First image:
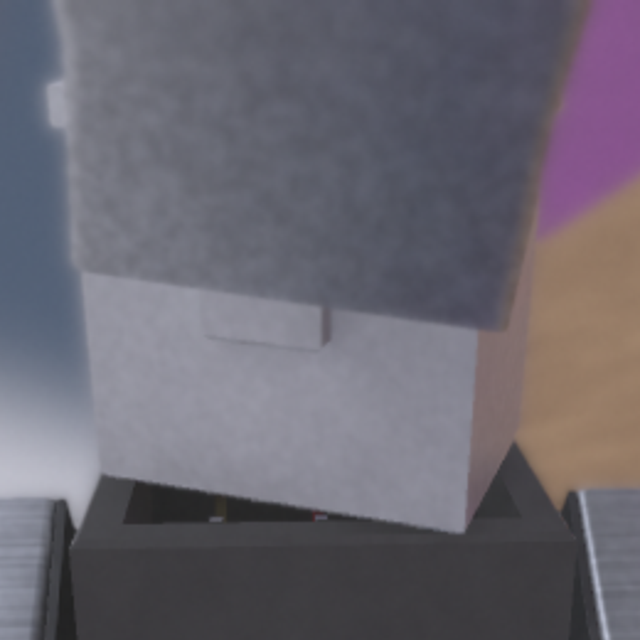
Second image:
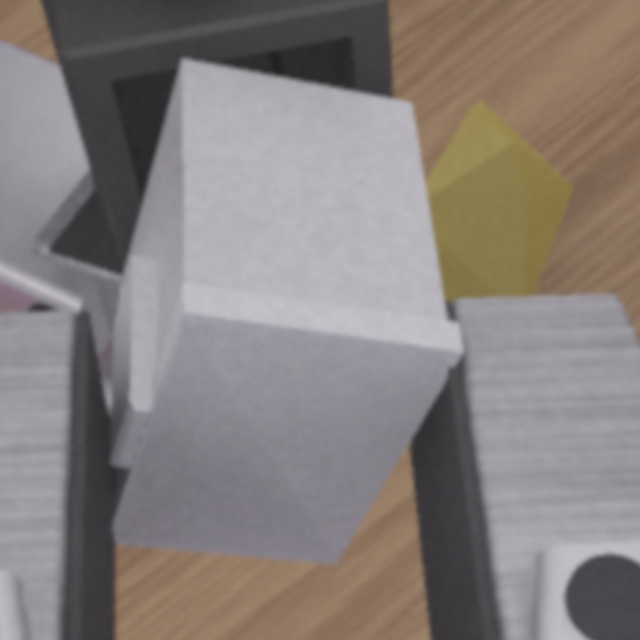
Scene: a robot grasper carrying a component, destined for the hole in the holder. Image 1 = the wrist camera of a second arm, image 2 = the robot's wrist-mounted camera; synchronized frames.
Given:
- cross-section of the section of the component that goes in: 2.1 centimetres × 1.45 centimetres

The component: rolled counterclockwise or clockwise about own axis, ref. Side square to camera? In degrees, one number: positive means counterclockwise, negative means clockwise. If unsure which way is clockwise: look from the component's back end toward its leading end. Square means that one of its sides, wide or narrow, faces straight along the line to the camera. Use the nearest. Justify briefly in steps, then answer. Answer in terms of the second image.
Across its leading end, its midline runs from (148, 181) to (358, 216)
Square to the camera, that would run from (146, 204) to (364, 194)
So it's rolled about 17° clockwise
Final answer: -17
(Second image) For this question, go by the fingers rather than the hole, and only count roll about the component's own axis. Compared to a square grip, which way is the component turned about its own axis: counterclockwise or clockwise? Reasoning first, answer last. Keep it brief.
Across its leading end, its midline runs from (148, 181) to (358, 216)
Square in the fingers, that would run from (146, 202) to (364, 196)
So it's rolled about 15° clockwise
Final answer: Clockwise
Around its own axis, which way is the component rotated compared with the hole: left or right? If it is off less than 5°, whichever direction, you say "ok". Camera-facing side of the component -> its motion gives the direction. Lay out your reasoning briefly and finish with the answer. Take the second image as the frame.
Across its leading end, its midline runs from (148, 181) to (358, 216)
Matched to the hole, that would run from (147, 210) to (364, 187)
So it's rolled about 21° right
Final answer: Right
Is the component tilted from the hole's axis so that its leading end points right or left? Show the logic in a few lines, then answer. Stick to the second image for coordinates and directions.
Leading end at (255, 199)
20 mm back along its center line: (269, 445)
If it were straight, that would be at (308, 438)
The difference has a component of 39.7 px left
At about 17.33 px/mm, that's 39.7 / 17.33 = 2.3 mm
Its back end leans asin(2.3 / 20) = 7° that way, so its leading end points right
Final answer: Right
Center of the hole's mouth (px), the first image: (319, 476)
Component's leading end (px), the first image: (318, 454)
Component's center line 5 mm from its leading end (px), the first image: (318, 373)
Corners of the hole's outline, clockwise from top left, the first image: (148, 440), (480, 436), (522, 517), (122, 524)
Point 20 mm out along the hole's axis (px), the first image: (316, 114)
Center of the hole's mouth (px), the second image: (252, 185)
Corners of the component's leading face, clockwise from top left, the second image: (182, 55), (411, 99), (314, 314), (119, 286)
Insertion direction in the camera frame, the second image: [-0.18, -0.78, 0.60]
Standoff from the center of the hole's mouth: 1.3 mm
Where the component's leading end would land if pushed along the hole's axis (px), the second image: (252, 185)
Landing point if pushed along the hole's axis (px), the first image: (318, 476)
